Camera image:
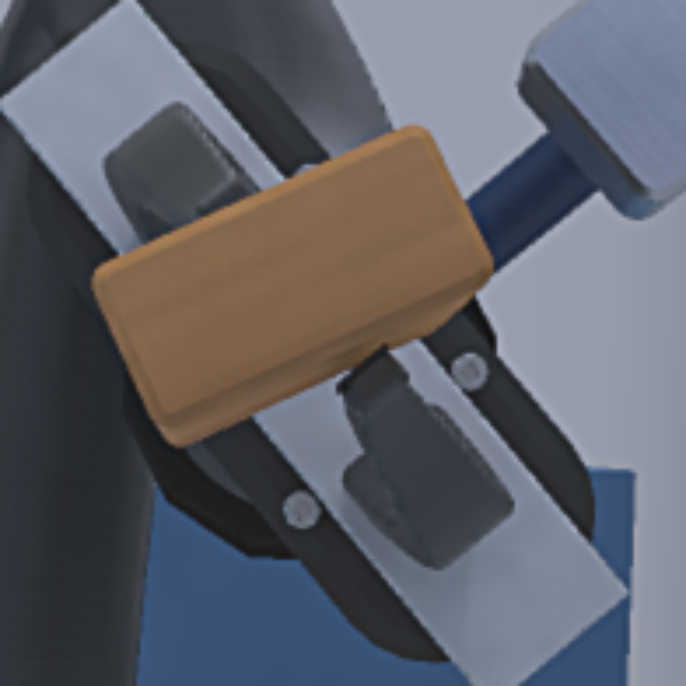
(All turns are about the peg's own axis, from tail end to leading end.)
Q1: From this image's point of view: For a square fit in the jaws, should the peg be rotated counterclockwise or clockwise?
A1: Counterclockwise

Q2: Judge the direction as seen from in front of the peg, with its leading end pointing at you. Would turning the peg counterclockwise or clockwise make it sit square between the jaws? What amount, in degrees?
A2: 15° counterclockwise

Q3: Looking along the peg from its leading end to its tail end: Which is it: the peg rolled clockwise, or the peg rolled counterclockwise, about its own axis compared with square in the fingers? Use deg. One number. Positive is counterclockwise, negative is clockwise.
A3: -15
